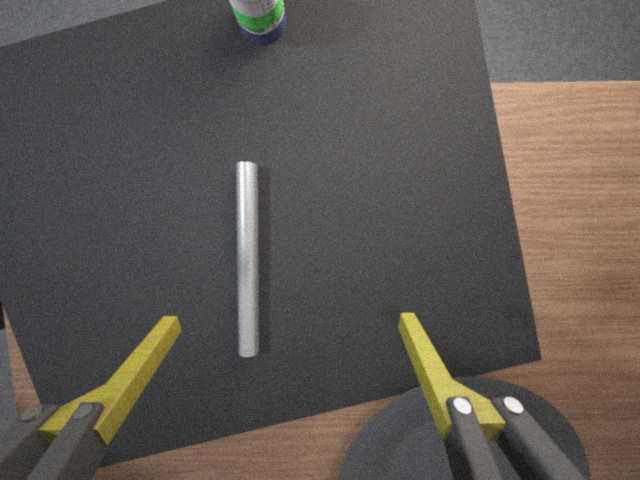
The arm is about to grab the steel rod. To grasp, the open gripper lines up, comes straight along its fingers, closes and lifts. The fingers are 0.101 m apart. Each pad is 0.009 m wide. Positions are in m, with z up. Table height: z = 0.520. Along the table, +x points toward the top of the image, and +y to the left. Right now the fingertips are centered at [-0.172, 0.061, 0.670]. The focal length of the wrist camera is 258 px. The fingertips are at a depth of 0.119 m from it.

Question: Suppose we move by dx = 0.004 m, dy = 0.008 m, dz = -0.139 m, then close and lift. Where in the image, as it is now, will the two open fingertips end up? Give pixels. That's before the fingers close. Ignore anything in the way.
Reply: [246, 261] and [347, 260]

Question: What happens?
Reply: A finger hits the steel rod on the way in.

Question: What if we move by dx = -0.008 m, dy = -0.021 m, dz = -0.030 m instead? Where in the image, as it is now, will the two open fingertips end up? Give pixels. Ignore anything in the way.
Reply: [244, 315] and [419, 312]

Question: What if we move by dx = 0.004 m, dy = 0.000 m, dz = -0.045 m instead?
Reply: [217, 288] and [377, 286]
